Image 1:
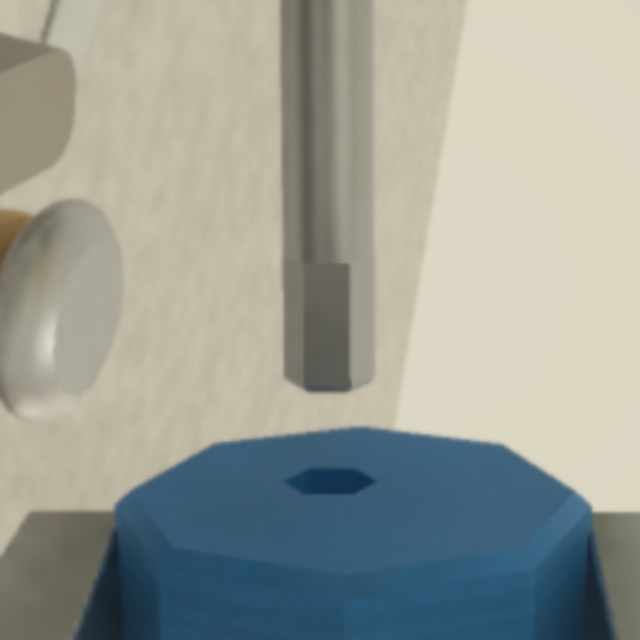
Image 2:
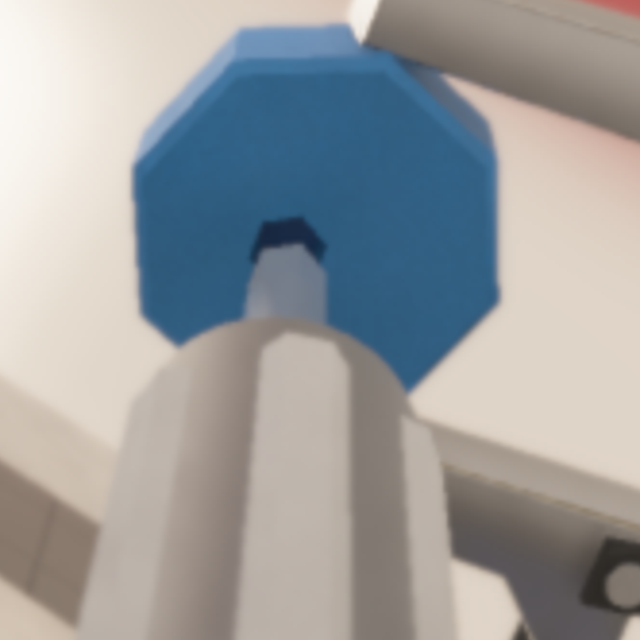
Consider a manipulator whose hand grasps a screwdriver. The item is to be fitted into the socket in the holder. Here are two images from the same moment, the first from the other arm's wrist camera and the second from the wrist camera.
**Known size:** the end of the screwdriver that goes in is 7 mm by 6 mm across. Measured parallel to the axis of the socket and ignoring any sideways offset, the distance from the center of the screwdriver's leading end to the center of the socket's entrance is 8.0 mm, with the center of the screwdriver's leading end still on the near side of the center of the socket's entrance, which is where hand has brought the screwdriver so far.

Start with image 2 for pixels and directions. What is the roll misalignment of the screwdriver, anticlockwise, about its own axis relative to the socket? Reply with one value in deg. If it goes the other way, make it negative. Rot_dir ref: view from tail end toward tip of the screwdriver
0

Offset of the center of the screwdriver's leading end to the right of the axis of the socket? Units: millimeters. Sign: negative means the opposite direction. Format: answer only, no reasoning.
+0.1
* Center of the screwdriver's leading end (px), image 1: x=329, y=383
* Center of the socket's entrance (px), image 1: x=330, y=481
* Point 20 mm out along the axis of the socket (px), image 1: x=328, y=228
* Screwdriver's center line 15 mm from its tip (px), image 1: x=328, y=189
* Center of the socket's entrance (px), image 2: x=287, y=252
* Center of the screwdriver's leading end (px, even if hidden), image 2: x=287, y=278
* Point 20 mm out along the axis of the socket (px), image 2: x=283, y=319
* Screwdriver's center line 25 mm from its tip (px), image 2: x=281, y=370
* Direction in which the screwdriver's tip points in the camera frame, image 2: [-0.01, -0.32, 0.95]
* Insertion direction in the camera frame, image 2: [-0.01, -0.32, 0.95]
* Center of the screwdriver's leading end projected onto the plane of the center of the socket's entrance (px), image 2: x=289, y=252
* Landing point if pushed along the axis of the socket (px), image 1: x=330, y=481
